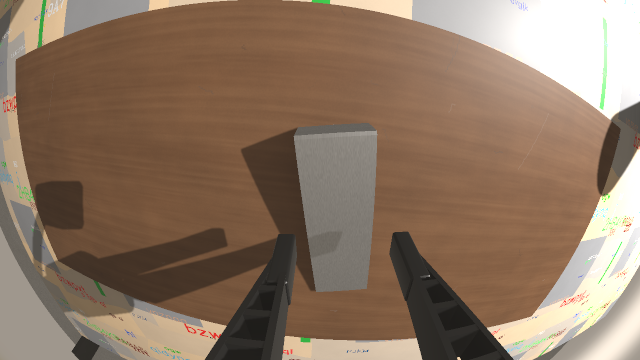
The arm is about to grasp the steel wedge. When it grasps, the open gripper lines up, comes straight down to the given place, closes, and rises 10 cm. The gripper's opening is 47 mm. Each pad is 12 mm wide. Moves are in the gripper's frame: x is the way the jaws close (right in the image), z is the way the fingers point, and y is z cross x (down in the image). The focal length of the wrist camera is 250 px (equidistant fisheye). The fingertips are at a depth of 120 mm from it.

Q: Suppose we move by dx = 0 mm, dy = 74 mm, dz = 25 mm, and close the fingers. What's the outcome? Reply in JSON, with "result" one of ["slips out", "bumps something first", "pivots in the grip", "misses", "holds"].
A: {"result": "misses"}

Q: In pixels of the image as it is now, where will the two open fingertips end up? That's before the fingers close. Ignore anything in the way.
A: (306, 301) and (369, 300)

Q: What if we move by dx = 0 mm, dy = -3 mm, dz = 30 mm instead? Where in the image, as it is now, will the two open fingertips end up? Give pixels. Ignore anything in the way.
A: (300, 211) and (379, 210)

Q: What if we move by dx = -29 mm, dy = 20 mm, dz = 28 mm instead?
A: (257, 242) and (330, 243)
